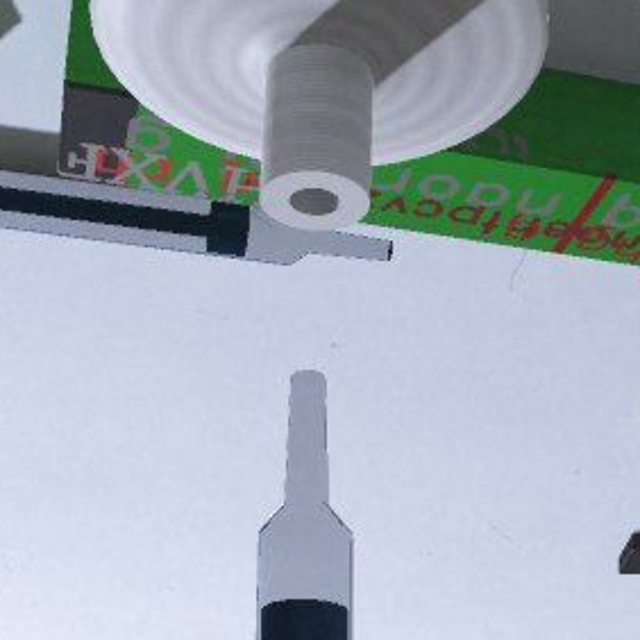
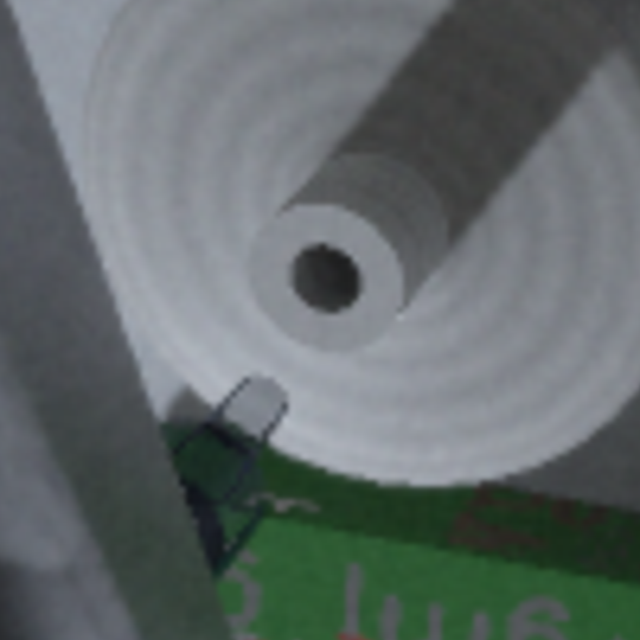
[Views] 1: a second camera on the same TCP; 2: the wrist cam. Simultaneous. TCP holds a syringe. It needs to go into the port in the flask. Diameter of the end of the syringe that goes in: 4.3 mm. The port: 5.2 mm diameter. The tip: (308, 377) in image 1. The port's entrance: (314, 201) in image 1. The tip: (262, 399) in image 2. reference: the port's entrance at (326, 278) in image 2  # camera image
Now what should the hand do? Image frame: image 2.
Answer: Shift the syringe 3 mm up in the image. Then guide it straight in.
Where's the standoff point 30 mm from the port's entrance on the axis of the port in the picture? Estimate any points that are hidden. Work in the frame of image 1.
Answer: (303, 480)
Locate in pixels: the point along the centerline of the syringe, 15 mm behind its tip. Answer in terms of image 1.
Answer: (306, 519)
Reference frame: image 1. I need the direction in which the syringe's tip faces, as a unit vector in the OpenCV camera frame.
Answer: [-0.01, -0.95, 0.30]
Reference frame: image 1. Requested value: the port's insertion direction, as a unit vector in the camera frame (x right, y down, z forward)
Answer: [0.02, -0.96, 0.29]
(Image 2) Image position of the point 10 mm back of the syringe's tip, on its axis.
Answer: (220, 450)
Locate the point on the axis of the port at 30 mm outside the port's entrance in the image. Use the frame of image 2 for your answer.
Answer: (200, 421)
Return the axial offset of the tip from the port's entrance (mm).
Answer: 18
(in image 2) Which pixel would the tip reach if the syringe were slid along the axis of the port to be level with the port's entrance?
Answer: (331, 316)
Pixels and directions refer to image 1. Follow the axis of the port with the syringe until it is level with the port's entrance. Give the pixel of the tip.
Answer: (314, 216)
